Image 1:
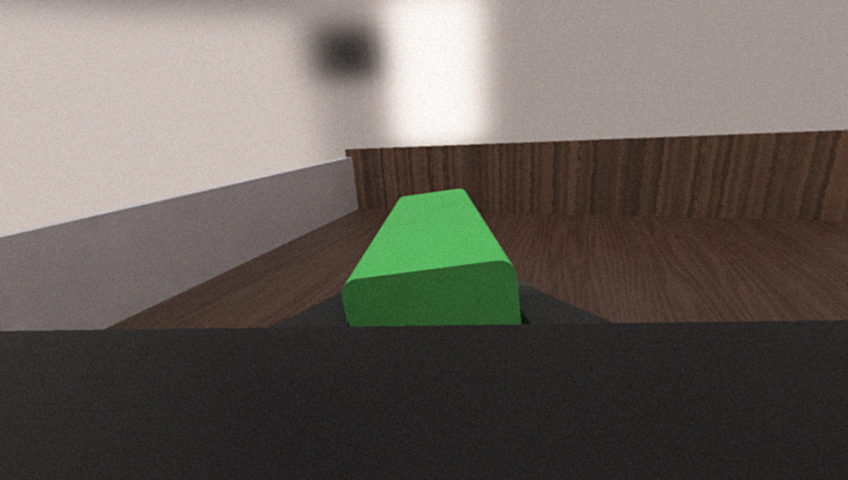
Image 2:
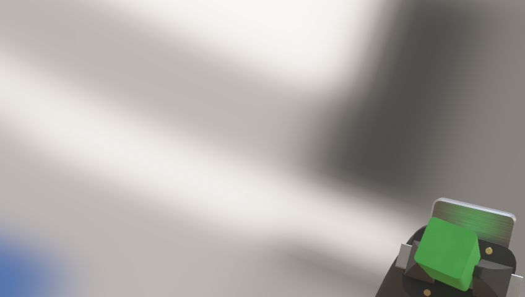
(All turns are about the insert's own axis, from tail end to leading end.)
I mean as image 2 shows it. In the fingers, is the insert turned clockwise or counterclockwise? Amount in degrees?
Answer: clockwise, 7°

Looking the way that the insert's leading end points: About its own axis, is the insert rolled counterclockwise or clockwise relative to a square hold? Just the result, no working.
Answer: counterclockwise

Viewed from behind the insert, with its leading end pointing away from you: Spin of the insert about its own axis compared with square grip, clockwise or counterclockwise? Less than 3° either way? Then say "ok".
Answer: counterclockwise

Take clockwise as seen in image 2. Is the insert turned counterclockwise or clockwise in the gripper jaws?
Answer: clockwise
